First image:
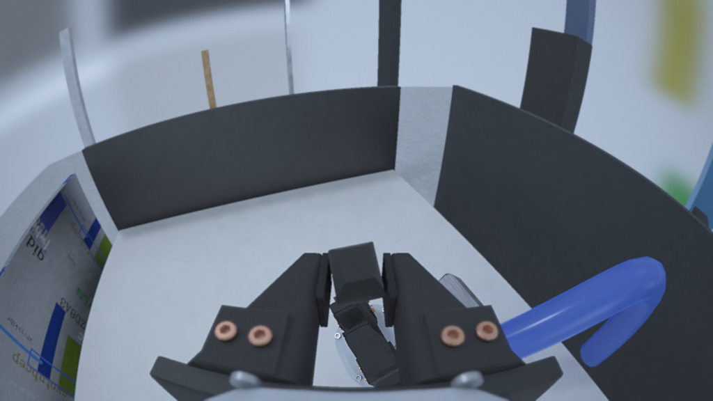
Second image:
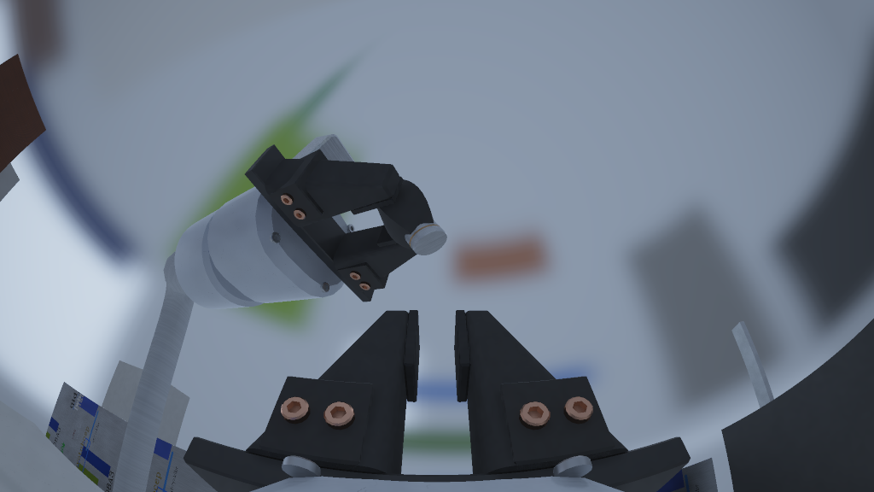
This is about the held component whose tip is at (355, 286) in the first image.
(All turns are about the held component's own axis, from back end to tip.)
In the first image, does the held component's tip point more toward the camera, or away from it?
Away
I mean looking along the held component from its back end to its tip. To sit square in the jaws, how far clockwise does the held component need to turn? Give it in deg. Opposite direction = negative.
+12
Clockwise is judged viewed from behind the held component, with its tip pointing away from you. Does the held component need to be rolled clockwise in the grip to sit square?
Yes
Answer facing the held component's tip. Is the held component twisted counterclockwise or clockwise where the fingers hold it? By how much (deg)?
12° clockwise
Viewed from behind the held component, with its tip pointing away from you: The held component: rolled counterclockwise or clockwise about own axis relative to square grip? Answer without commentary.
Counterclockwise
